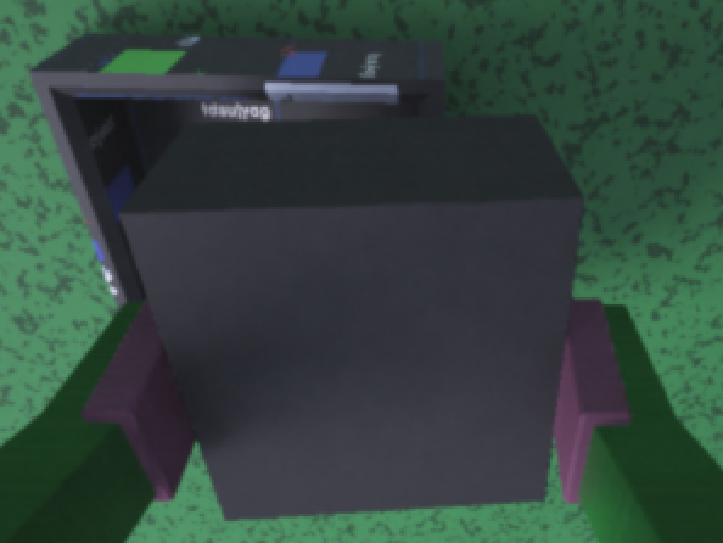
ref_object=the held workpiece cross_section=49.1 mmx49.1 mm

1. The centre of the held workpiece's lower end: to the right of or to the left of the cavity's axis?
Right

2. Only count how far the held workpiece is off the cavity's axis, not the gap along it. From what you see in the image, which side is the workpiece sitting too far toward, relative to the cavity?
The right

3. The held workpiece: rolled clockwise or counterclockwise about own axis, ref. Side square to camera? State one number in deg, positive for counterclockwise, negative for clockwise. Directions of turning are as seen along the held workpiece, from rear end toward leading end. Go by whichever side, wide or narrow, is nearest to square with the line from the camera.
5

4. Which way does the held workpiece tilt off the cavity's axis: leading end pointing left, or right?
Left

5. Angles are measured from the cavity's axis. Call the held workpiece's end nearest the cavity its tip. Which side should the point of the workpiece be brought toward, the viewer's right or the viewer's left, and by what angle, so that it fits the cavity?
The viewer's right, 2°

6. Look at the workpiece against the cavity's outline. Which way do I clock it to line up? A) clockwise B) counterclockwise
A

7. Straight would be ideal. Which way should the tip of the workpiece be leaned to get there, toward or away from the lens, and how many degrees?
Toward the lens, 3°

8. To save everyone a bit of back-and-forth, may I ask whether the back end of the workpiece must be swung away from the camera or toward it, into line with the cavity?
Away

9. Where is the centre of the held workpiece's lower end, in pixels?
[377, 273]

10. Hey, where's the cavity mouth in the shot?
[272, 257]

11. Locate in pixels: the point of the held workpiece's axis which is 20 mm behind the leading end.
[375, 341]

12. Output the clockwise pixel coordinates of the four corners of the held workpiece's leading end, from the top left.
[186, 122], [535, 114], [515, 382], [255, 395]

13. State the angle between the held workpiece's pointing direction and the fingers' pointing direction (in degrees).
7

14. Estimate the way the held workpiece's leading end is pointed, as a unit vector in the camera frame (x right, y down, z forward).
[-0.08, -0.63, 0.77]

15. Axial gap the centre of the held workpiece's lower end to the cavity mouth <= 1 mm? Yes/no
No

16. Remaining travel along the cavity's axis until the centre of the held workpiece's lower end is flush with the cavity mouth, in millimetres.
5.0 mm

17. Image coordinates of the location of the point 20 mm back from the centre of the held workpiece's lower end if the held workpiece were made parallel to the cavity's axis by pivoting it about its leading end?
[370, 347]

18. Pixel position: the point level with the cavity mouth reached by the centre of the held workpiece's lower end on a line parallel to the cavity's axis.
[379, 257]
